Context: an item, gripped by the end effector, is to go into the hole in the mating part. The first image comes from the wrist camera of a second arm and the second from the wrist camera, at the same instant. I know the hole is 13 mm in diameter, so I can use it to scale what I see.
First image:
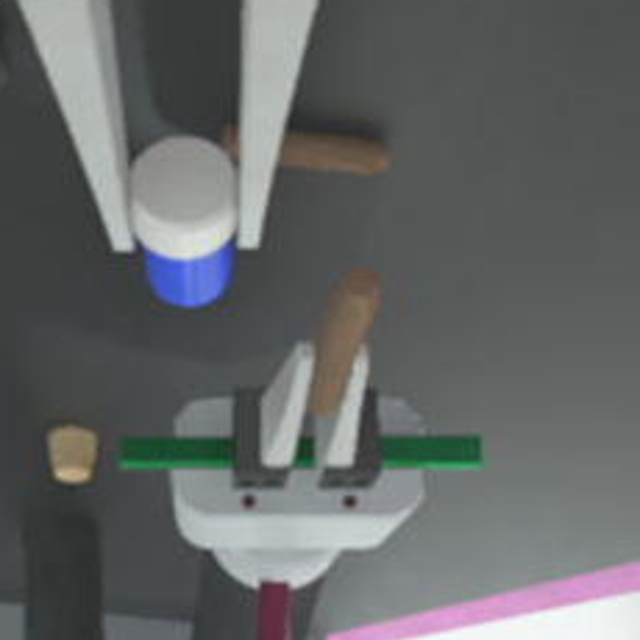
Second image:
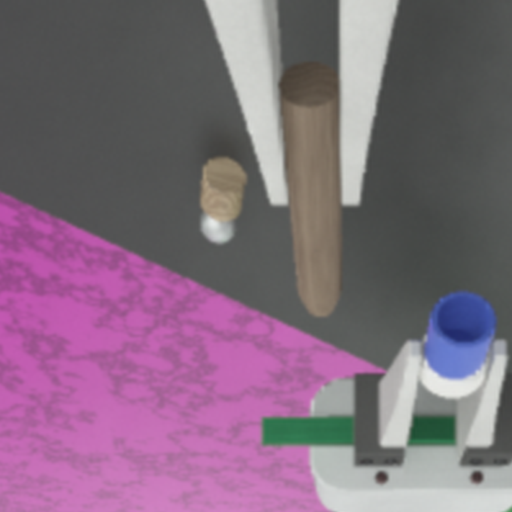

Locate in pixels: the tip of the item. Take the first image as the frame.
[360, 280]

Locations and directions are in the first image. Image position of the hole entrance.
[188, 271]

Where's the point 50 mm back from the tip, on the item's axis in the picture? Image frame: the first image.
[323, 387]

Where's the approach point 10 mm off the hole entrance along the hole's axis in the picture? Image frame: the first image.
[190, 301]

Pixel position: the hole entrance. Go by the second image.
[463, 319]

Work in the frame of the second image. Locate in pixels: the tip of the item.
[320, 305]

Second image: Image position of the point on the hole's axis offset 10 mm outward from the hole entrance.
[470, 294]

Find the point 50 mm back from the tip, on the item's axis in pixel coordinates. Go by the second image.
[311, 120]

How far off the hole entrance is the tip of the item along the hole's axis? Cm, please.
0.51 cm

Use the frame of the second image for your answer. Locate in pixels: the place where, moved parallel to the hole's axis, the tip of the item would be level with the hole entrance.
[321, 317]

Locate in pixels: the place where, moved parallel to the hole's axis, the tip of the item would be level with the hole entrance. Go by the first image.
[365, 264]

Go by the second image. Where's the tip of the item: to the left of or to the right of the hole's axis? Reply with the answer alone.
left

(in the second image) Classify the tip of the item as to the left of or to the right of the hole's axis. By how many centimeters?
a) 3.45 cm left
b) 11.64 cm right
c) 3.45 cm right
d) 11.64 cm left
a

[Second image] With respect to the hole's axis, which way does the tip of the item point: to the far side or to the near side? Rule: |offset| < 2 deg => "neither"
near side

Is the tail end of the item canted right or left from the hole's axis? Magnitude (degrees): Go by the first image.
left, 1 deg
